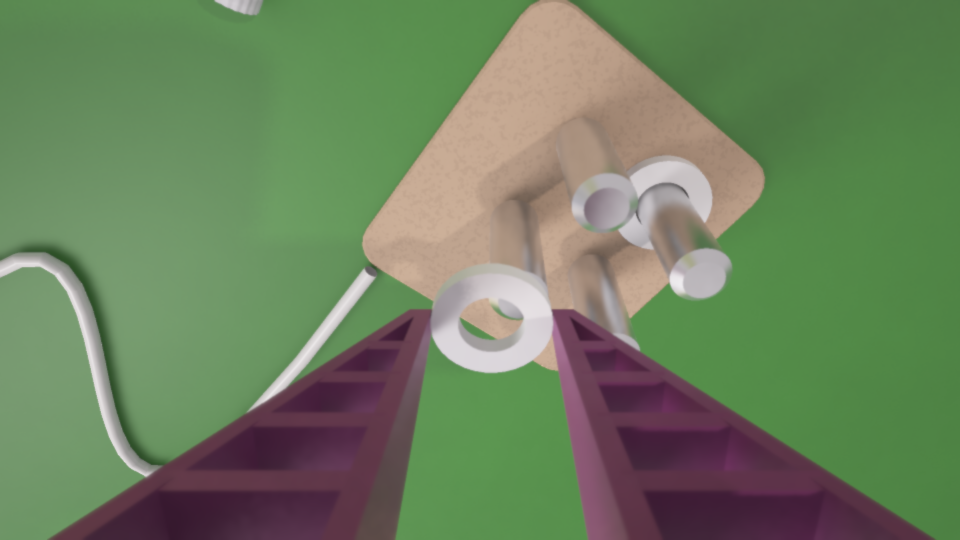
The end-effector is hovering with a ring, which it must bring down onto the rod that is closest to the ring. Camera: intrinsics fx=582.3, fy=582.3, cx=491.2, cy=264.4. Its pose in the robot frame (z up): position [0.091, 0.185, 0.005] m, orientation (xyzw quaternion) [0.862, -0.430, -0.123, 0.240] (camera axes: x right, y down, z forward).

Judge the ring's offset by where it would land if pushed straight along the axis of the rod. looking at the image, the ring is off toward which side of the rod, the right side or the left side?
the left side

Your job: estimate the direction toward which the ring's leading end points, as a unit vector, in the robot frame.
[-0.01, 0.00, -1.00]

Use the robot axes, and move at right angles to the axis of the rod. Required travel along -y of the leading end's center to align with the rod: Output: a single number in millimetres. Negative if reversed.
3

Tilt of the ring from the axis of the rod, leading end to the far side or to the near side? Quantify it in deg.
0°

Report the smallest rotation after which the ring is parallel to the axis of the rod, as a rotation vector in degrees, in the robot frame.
[0, -1, 0]

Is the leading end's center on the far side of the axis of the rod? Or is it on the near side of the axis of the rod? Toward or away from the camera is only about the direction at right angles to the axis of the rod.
Far side

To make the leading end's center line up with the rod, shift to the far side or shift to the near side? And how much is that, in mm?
Near side, 2 mm

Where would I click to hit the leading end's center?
(491, 313)

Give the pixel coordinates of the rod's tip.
(518, 301)

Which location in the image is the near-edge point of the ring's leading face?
(489, 262)

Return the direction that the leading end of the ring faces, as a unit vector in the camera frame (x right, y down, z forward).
[0.00, -0.51, 0.86]

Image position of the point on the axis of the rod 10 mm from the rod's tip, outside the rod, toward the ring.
(520, 331)

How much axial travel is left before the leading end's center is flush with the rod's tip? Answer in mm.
2 mm

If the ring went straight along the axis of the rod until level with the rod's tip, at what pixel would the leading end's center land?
(491, 309)

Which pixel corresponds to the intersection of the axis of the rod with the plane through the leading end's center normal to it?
(519, 306)
